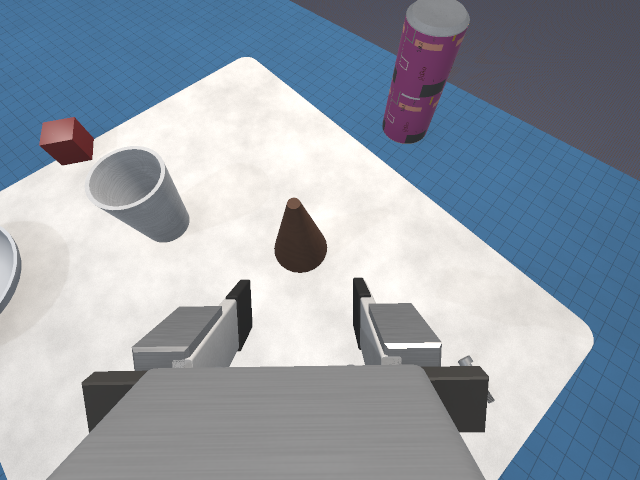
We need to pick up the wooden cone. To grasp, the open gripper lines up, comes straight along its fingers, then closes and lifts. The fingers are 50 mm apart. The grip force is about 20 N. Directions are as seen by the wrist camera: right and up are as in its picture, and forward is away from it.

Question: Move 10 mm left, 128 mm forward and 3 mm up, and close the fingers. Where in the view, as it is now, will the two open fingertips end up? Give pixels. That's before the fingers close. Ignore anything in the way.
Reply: [270, 271] and [326, 271]

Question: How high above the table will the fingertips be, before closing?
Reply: 25 mm

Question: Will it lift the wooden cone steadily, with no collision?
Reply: No
